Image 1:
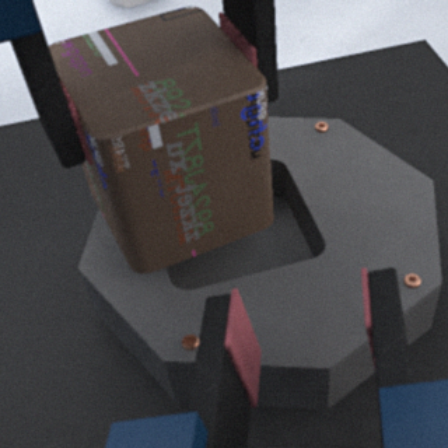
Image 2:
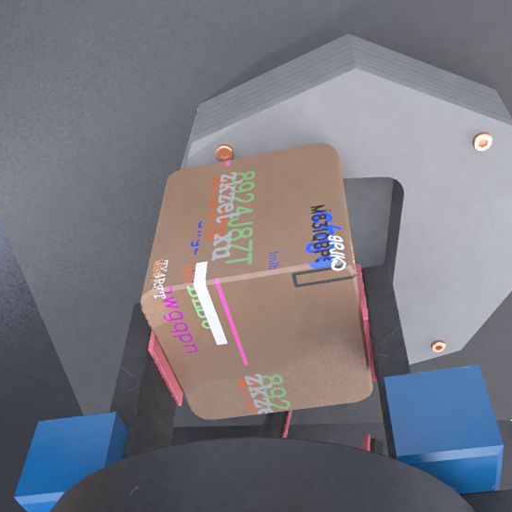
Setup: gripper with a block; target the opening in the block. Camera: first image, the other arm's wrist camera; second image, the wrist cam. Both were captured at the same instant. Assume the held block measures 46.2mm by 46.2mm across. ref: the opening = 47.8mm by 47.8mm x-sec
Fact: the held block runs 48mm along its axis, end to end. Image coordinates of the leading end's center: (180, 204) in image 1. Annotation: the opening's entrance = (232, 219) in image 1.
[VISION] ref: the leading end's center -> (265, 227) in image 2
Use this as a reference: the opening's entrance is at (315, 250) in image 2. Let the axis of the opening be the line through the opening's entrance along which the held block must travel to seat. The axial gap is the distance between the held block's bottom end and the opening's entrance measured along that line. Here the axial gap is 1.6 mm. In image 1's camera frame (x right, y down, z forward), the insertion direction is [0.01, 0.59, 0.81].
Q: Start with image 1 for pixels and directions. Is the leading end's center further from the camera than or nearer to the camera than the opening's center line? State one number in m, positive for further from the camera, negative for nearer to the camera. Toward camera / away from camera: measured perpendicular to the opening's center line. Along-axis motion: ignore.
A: 0.008
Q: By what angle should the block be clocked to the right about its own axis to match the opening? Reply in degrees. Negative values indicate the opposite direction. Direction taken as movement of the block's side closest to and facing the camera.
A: -9
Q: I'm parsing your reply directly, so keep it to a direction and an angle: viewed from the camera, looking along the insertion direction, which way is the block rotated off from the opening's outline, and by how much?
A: counterclockwise 9°
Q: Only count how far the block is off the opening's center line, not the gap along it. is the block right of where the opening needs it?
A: no
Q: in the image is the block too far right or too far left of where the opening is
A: too far left
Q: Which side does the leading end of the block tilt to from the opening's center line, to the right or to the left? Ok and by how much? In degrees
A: 0°
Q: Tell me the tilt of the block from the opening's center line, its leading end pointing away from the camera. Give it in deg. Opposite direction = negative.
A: 0
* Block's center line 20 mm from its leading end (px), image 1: (170, 153)
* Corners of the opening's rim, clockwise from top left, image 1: (142, 187), (281, 156), (331, 253), (174, 294)
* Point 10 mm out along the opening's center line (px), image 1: (229, 194)
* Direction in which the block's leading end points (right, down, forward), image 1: [0.01, 0.59, 0.81]
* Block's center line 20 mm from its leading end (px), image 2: (265, 273)
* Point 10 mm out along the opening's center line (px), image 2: (317, 272)
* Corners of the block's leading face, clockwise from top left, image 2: (165, 174), (334, 141), (354, 274), (211, 296)
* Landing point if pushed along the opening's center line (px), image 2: (266, 224)
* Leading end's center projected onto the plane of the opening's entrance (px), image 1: (181, 208)
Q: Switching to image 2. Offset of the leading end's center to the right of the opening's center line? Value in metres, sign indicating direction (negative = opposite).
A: -0.014
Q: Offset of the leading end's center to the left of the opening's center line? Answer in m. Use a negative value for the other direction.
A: 0.014
